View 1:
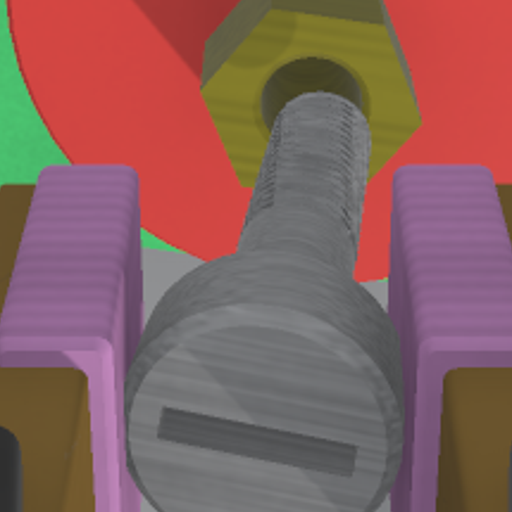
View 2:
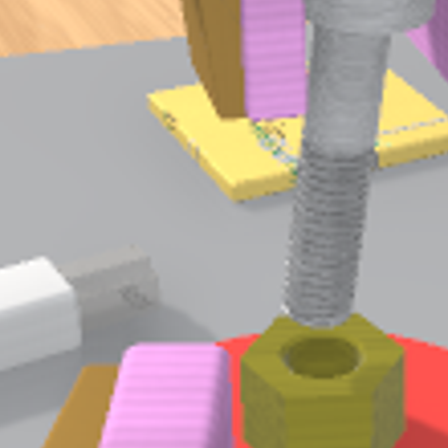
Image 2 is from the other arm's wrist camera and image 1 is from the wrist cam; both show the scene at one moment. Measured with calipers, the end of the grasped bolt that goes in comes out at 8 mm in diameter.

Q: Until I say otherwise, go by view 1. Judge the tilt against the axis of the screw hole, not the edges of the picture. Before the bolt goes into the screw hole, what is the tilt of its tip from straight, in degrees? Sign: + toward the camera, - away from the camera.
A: -3°
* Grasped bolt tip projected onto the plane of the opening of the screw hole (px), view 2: x=317, y=354
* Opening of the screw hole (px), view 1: x=311, y=107
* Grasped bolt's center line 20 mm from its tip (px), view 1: x=298, y=246
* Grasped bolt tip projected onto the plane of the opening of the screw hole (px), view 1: x=319, y=107
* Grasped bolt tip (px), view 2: x=316, y=309
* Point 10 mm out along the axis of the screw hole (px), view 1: x=315, y=158
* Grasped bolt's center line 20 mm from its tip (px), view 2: x=337, y=148

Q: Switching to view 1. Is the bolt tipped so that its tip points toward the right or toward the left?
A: Its tip points toward the right.

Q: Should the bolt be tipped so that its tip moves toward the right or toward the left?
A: Its tip should move toward the left.
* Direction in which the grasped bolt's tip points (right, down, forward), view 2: [-0.12, 0.86, 0.49]

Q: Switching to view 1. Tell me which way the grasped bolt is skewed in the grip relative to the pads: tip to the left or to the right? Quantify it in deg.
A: Right, 6°
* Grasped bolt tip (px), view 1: x=321, y=136
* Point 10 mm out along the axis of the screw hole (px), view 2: x=322, y=276
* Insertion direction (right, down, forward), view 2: [0.00, 0.88, 0.48]
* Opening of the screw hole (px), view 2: x=322, y=353
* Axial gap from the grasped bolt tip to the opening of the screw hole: 5.9 mm

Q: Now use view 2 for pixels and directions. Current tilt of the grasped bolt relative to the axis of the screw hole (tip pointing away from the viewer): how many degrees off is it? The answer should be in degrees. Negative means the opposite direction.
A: +1
